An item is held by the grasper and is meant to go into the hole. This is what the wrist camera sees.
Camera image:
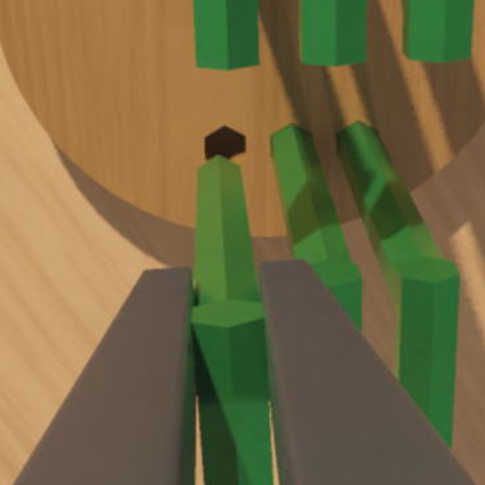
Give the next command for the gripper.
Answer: Tilt the item's tail end 6° further from the camera, pivoting on its leading end. Shift the item 1.3 mm to the right. Then guide it straight in.
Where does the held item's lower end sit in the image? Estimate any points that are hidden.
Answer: (219, 178)
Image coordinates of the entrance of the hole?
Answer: (225, 148)
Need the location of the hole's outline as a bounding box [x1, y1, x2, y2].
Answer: [204, 126, 246, 169]
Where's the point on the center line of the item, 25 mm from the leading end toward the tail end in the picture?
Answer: (222, 218)
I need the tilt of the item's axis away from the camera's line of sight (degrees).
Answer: 13
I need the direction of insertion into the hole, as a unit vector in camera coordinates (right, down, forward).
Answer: [-0.03, -0.37, 0.93]
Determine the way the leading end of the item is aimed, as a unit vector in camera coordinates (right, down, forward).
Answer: [-0.03, -0.27, 0.96]
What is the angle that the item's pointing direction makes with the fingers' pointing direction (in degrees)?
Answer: 4
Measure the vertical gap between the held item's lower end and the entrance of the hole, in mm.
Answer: 15.9
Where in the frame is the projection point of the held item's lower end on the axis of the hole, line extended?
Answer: (227, 177)
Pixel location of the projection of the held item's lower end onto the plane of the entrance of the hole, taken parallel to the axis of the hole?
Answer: (218, 149)
